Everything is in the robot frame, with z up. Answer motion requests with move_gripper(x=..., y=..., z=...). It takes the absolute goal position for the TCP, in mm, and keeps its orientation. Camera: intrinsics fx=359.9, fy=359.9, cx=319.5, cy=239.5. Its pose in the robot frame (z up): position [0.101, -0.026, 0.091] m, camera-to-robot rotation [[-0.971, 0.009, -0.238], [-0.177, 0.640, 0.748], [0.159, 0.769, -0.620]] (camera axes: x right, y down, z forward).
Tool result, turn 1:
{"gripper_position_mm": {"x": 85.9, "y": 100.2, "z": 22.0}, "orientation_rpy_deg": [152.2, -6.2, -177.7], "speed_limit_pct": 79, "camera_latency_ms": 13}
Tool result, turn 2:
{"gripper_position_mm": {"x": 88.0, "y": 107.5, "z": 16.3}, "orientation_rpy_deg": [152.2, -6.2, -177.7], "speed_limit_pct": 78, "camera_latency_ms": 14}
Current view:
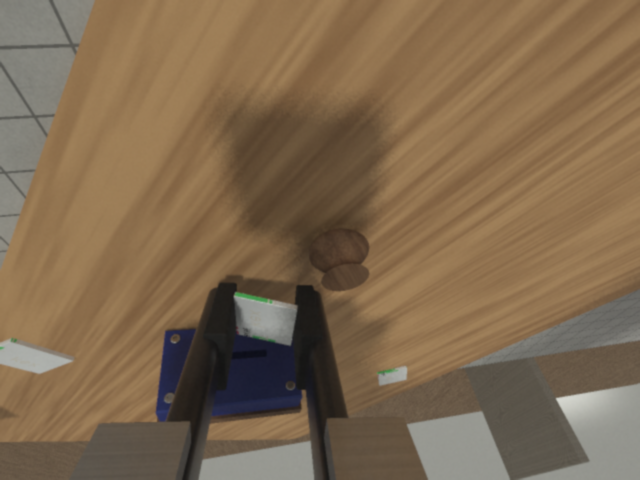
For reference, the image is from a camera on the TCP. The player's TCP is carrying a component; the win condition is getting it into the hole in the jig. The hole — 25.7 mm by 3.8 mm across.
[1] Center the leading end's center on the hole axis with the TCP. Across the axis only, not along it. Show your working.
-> Now at {"x": 88.0, "y": 107.5, "z": 16.3}
Move by {"x": 9.5, "y": -0.1, "z": -4.1}
x: 88.0 + 9.5 = 97.5
y: 107.5 - 0.1 = 107.4
z: 16.3 - 4.1 = 12.2
=> move_gripper(x=97.5, y=107.4, z=12.2)
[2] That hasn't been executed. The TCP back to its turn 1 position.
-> move_gripper(x=85.9, y=100.2, z=22.0)
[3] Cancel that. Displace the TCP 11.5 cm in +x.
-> move_gripper(x=203.0, y=107.5, z=16.3)
